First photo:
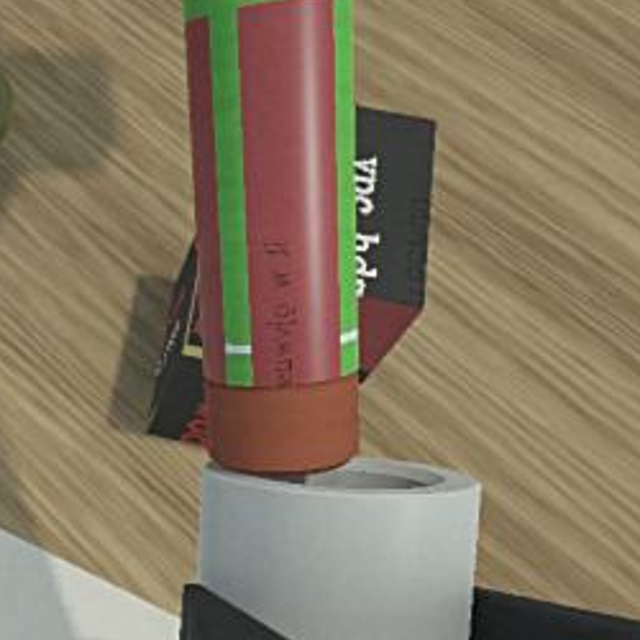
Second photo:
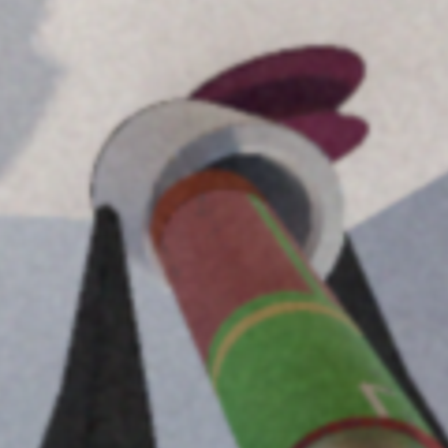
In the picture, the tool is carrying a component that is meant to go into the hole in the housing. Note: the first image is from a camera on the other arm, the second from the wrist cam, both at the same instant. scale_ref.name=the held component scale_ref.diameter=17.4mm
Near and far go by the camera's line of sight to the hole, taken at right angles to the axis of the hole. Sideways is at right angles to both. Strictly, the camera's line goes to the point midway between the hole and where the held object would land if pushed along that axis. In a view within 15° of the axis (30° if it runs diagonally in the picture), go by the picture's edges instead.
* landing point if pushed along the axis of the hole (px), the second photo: (205, 222)
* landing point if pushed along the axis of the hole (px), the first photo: (281, 469)
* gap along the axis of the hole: 1.5 mm
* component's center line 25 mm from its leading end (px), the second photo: (239, 281)
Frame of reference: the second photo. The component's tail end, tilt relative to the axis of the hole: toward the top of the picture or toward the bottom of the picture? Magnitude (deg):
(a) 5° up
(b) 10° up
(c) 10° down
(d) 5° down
c
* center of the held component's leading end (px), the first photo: (282, 457)
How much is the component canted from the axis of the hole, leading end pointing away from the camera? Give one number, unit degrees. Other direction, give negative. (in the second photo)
1
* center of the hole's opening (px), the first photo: (334, 471)
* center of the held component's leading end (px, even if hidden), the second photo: (207, 224)
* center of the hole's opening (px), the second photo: (244, 223)
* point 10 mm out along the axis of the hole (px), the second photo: (266, 235)
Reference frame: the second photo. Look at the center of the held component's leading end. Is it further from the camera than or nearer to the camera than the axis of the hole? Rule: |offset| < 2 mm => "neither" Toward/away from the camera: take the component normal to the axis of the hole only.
nearer
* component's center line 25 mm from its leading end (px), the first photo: (274, 254)
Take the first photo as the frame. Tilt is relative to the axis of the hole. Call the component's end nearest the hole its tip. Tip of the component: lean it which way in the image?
Left
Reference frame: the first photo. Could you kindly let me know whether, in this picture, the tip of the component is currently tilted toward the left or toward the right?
The tip is tilted toward the right.
